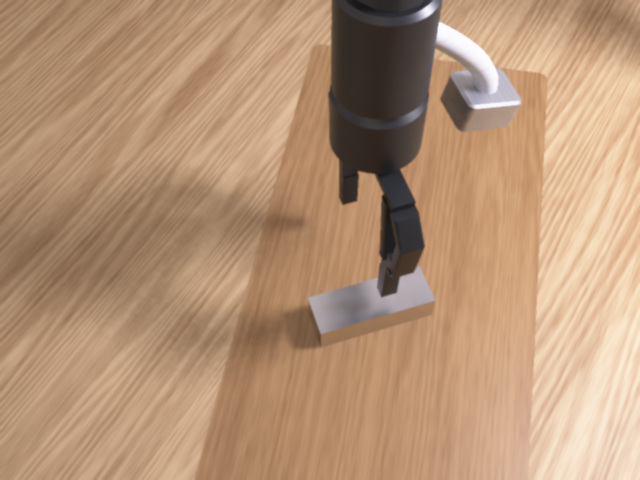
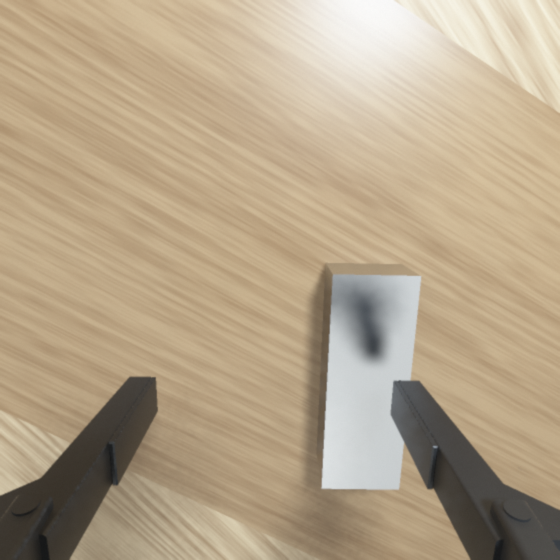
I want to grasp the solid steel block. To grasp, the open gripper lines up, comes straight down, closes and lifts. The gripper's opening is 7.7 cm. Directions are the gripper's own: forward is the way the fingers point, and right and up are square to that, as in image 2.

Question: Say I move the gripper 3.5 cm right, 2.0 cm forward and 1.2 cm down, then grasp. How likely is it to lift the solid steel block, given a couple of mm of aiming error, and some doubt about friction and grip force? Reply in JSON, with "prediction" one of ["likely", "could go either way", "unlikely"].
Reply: {"prediction": "could go either way"}
